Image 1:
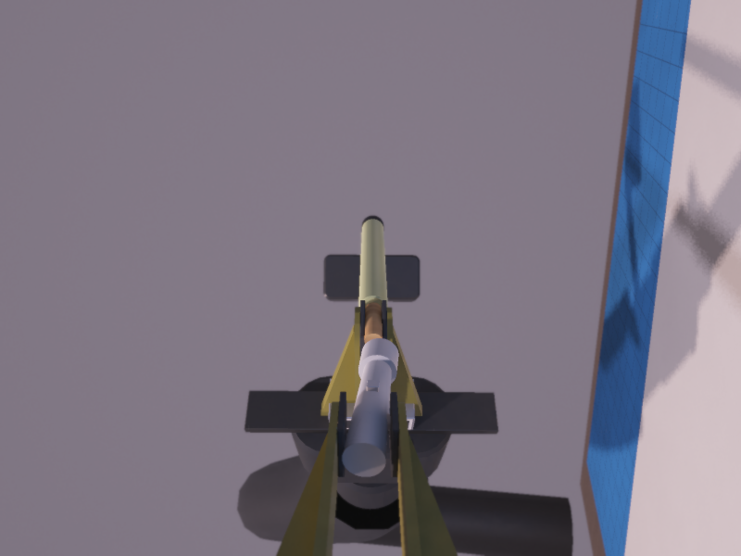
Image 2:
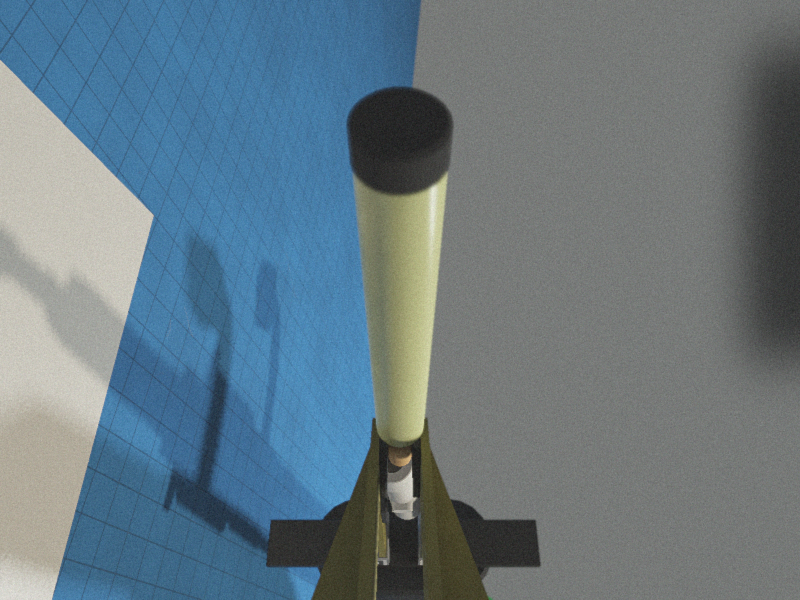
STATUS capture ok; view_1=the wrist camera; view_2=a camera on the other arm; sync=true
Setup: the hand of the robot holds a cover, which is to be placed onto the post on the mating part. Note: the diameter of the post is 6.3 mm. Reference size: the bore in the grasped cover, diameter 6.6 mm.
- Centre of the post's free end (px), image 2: (400, 455)
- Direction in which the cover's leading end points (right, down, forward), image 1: [0.10, -0.42, 0.90]
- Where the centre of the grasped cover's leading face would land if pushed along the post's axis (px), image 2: (391, 451)
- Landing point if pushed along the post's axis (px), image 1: (379, 338)
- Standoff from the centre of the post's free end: 9.7 mm
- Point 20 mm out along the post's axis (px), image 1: (373, 373)
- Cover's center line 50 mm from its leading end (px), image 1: (364, 457)
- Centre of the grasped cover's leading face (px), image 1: (380, 353)
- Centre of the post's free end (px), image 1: (373, 341)

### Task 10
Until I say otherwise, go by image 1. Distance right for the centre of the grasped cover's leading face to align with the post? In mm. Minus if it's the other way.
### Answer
-2.3

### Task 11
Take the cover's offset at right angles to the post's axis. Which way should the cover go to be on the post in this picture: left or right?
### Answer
left

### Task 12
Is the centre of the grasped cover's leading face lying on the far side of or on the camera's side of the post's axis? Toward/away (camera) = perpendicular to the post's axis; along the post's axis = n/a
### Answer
Camera's side

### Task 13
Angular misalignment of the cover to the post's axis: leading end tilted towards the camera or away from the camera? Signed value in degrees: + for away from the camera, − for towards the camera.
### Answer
0
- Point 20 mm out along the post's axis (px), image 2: (400, 475)
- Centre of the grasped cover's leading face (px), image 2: (392, 461)

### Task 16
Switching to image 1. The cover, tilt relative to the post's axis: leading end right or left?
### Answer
Right
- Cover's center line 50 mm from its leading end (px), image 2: (407, 502)

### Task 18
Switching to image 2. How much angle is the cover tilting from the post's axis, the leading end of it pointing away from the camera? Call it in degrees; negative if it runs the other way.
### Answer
0
